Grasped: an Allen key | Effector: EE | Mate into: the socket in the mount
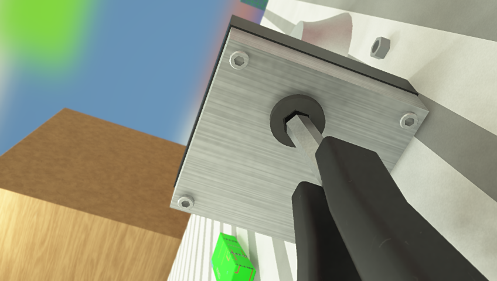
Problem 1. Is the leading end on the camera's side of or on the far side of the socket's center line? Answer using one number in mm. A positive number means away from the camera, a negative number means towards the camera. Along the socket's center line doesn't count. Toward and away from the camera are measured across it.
-0.7

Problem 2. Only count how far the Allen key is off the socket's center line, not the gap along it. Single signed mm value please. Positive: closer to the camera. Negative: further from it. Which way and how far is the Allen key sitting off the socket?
0.7

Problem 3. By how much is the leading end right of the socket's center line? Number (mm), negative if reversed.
-0.4

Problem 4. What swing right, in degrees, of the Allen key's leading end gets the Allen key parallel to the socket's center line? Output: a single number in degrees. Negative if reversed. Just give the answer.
16

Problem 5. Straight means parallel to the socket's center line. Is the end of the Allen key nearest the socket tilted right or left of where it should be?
left

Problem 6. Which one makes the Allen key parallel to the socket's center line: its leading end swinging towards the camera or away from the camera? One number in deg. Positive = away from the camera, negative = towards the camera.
12

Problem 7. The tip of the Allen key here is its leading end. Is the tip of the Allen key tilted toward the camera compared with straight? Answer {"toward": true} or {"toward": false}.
{"toward": true}
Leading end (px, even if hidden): [296, 124]
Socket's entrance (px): [297, 123]
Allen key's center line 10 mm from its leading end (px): [308, 140]
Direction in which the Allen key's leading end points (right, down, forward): [-0.31, -0.58, 0.75]
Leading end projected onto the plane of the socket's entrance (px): [296, 122]
